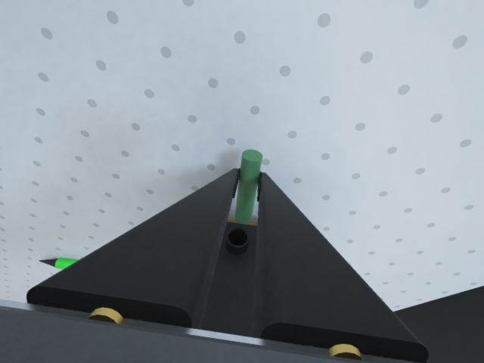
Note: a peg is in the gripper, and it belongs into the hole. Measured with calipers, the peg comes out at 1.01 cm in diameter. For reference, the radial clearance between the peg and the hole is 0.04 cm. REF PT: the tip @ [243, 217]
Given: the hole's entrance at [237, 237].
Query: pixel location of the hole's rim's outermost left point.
[228, 236]
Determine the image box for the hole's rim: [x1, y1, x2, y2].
[228, 229, 247, 245]
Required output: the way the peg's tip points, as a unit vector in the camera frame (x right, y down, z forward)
[-0.11, 0.76, 0.64]
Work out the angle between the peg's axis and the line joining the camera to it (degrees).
43°
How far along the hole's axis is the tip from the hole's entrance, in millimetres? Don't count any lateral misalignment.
4.9 mm
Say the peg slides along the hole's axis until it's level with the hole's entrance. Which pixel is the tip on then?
[242, 222]
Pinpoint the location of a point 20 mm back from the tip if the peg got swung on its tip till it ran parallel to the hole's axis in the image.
[246, 194]
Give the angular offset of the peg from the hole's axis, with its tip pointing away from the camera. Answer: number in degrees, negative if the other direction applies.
-5
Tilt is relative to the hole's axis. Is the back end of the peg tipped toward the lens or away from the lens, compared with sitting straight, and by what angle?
Away from the lens, 5°
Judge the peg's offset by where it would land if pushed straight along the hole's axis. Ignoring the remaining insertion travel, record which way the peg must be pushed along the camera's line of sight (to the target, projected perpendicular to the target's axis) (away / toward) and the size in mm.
Toward, 11.1 mm
